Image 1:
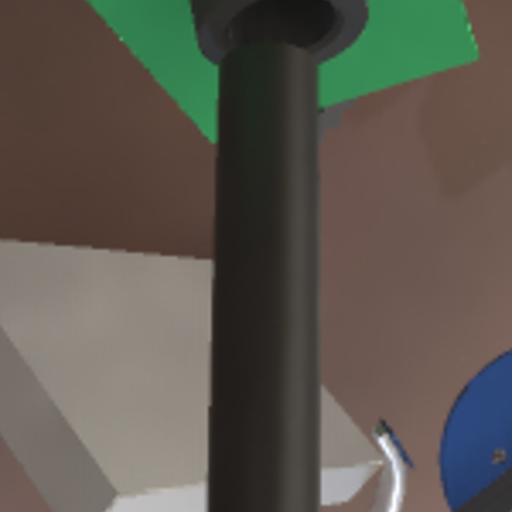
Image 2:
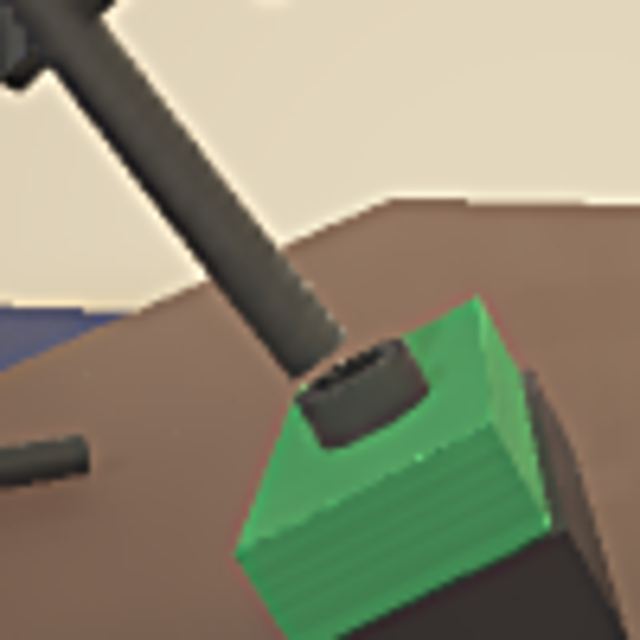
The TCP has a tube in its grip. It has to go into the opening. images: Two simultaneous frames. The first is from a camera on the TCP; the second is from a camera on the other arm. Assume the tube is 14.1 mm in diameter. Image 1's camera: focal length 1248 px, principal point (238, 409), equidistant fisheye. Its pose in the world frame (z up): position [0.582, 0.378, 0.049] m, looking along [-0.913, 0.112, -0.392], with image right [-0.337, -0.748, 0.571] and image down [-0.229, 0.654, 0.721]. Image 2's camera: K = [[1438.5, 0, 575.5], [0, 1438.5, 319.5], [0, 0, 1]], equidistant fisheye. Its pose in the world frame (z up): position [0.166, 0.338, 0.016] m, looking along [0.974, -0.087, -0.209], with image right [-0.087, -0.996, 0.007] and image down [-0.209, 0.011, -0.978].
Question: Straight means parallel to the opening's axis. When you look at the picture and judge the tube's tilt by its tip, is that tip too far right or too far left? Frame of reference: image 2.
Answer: The tip is too far right.
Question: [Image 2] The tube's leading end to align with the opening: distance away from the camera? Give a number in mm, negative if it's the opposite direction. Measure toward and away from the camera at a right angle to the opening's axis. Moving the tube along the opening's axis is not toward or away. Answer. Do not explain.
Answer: +1
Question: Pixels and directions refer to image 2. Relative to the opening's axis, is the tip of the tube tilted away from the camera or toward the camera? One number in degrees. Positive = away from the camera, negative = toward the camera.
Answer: -5
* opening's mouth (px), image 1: (283, 29)
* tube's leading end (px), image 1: (268, 69)
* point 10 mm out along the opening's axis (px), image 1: (297, 88)
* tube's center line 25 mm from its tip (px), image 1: (267, 228)
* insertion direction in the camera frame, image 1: [-0.16, -0.94, 0.30]
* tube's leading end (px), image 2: (320, 359)
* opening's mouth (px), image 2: (349, 370)
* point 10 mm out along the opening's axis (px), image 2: (324, 325)
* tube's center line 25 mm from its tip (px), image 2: (240, 257)
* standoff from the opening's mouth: 5 mm
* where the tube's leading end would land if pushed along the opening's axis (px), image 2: (332, 380)
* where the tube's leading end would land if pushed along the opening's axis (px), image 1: (262, 42)
